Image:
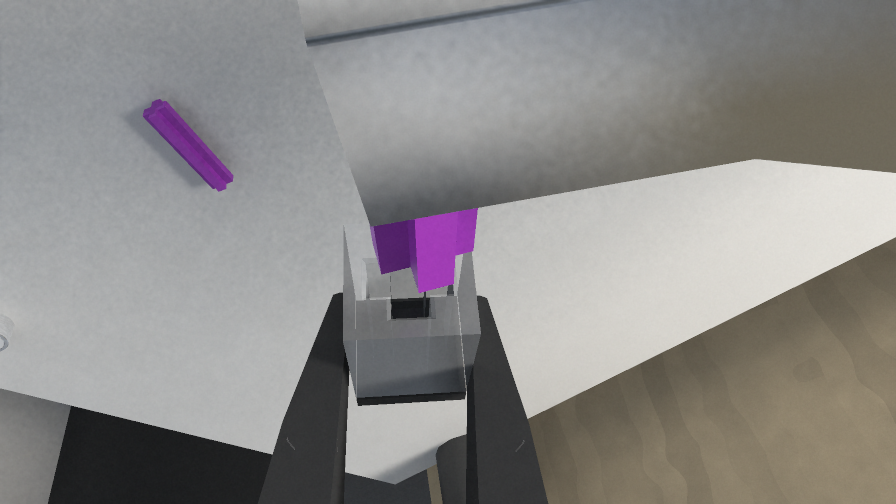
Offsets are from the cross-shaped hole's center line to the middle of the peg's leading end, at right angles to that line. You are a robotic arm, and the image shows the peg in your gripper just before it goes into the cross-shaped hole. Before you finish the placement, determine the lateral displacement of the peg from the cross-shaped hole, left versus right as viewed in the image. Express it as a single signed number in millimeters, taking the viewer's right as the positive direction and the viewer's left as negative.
+2 mm

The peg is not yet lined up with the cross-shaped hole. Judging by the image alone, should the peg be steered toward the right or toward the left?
Toward the left

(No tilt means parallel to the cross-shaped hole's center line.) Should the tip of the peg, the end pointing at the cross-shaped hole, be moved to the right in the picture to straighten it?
No

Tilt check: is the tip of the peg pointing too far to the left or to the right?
right

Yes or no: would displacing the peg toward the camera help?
No

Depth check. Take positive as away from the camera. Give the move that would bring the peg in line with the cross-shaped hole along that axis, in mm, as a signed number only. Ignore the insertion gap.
+5

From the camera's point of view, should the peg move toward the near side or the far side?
Toward the far side.

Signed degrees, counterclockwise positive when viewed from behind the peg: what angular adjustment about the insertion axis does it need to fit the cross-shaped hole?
-12

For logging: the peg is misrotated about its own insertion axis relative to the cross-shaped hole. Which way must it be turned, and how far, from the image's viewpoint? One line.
clockwise 12 degrees
